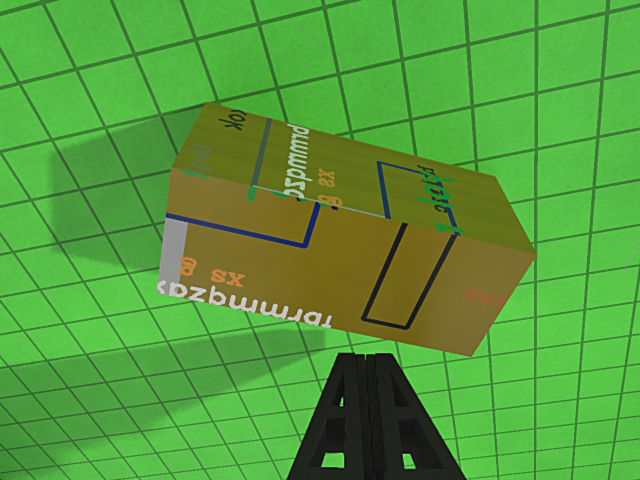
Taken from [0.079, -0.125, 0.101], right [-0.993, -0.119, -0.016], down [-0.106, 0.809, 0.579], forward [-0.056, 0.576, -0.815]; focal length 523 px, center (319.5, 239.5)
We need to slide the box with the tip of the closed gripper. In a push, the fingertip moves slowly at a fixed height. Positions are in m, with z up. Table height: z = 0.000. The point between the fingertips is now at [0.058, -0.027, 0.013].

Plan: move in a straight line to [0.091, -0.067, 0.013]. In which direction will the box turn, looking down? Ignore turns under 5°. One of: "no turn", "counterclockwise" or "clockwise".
clockwise

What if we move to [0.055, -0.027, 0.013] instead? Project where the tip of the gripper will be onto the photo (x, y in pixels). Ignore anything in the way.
[374, 364]
